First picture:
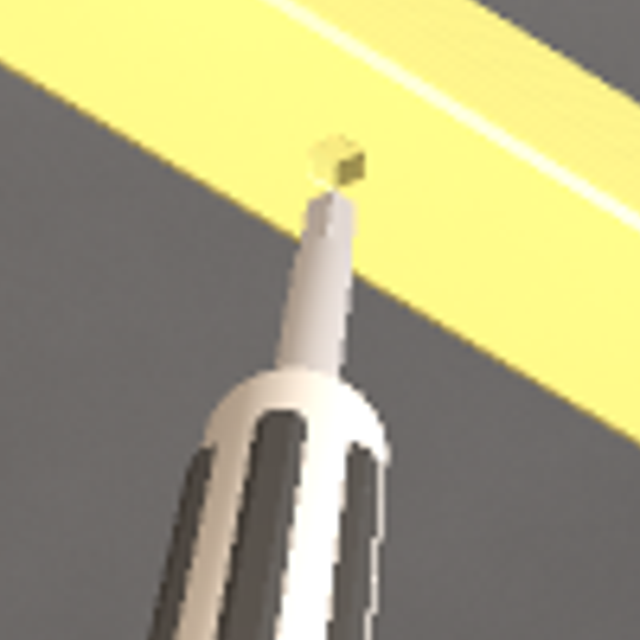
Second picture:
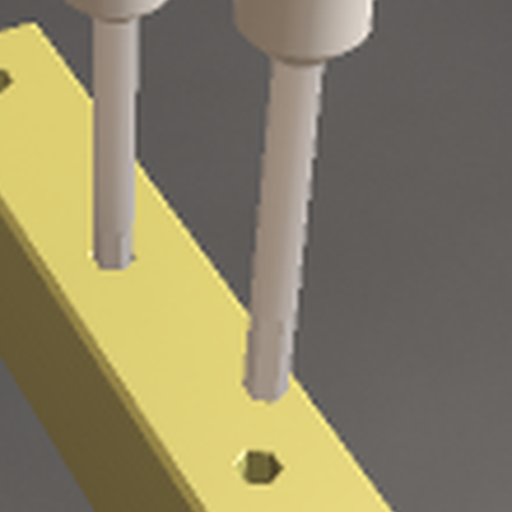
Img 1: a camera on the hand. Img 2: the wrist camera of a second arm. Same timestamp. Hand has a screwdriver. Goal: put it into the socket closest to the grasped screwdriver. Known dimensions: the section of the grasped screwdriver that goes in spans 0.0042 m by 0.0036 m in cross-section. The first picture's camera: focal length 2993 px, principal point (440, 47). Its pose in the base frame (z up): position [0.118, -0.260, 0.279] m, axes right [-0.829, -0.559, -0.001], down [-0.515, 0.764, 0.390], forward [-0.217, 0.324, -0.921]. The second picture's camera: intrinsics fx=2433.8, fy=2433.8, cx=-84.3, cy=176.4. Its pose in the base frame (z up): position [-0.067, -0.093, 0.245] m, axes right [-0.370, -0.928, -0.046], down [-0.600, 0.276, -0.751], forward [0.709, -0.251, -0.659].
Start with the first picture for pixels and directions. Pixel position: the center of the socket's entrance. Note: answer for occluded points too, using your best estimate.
(336, 163)
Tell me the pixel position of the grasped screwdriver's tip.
(331, 214)
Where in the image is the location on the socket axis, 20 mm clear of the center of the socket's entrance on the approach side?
(327, 283)
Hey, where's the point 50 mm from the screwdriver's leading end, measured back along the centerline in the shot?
(284, 521)
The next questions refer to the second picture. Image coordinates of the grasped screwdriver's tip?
(265, 390)
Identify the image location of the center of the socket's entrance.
(257, 466)
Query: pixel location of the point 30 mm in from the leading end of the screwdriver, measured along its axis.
(291, 126)
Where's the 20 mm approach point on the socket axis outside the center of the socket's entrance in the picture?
(268, 317)
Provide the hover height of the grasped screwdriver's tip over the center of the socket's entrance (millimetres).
10.1 mm
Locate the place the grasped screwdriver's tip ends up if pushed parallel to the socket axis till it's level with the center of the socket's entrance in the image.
(259, 462)
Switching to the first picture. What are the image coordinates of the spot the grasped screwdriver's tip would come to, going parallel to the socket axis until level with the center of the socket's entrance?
(335, 157)
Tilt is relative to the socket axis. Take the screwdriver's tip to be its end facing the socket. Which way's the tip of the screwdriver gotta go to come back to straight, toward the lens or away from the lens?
Toward
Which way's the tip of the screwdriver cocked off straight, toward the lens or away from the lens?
Away
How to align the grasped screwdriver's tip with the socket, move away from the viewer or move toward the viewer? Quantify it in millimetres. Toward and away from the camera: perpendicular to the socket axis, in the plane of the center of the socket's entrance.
Away, 0.5 mm
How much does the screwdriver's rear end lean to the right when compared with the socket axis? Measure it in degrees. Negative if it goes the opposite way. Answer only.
-2
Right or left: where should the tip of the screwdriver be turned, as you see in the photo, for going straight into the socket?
left
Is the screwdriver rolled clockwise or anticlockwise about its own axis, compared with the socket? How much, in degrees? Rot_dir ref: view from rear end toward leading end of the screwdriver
Hard to tell from this view: probably between 20 deg clockwise and 11 deg anticlockwise. I'd look again from closer, or from another side.
